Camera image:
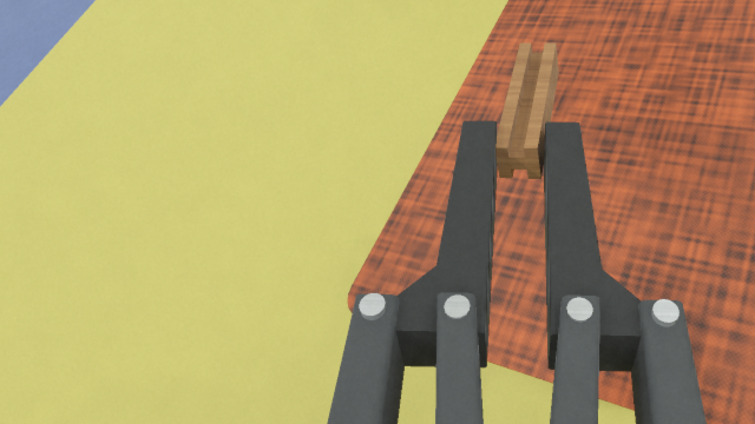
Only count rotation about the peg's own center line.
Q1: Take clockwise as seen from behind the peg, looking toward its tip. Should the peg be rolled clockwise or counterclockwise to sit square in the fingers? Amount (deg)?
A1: clockwise, 7 degrees

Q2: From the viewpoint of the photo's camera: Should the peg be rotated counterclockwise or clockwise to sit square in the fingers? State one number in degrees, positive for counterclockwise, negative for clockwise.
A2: -7
